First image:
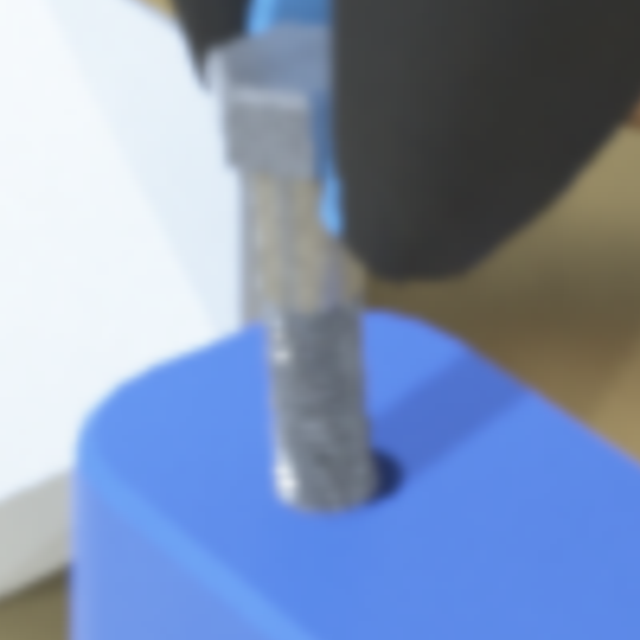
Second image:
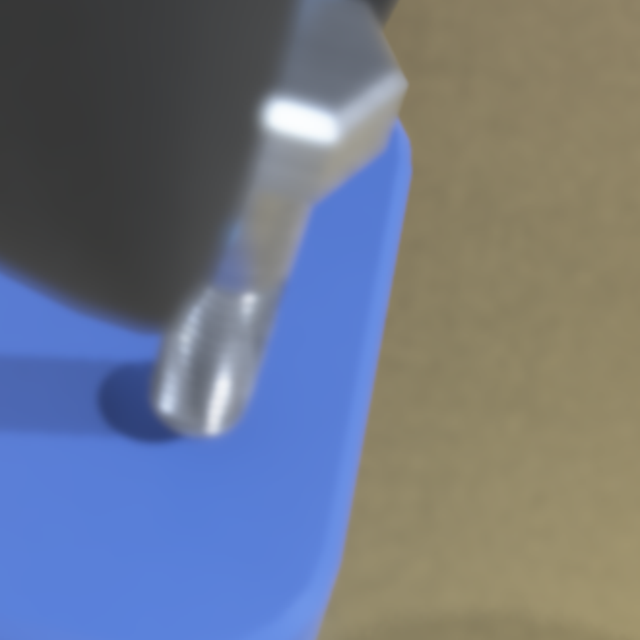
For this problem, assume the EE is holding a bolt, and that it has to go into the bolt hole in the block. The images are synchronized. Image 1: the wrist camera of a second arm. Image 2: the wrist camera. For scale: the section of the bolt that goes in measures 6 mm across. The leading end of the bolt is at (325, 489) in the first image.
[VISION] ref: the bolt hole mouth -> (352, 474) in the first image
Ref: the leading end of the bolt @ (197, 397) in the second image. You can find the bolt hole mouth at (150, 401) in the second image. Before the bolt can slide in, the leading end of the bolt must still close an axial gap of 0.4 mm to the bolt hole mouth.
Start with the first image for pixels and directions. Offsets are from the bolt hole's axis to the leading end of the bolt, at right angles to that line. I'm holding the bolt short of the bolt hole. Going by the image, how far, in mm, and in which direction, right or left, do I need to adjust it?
1.6 mm, right
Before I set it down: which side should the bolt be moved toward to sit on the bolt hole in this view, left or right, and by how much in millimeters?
Right, 1.6 millimeters
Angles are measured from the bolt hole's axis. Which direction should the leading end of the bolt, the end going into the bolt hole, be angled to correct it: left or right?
left
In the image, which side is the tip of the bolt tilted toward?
Right
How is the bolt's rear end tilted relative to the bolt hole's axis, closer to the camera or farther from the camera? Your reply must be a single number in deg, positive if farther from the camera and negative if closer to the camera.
1
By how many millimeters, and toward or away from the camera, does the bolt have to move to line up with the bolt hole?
2.3 mm away from the camera.
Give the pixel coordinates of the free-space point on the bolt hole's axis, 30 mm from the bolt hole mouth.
(370, 31)
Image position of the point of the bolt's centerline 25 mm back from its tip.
(299, 118)
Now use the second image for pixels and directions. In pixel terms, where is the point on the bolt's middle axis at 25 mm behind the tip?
(279, 102)
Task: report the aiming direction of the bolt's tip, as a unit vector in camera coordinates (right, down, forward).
[-0.17, 0.55, 0.82]
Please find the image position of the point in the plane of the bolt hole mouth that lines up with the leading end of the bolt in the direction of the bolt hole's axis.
(197, 402)
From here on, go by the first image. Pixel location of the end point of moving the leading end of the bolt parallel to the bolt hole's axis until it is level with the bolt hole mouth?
(325, 495)
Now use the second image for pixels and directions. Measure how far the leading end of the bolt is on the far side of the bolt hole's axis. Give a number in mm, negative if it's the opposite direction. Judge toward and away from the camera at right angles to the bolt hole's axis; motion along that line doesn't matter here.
0.5
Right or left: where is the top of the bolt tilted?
right
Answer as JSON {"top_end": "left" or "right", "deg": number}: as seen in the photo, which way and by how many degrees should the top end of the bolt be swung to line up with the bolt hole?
{"top_end": "left", "deg": 3}
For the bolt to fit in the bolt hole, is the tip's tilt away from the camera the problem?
Yes
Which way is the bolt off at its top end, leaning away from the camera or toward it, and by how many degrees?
Toward the camera, 4°
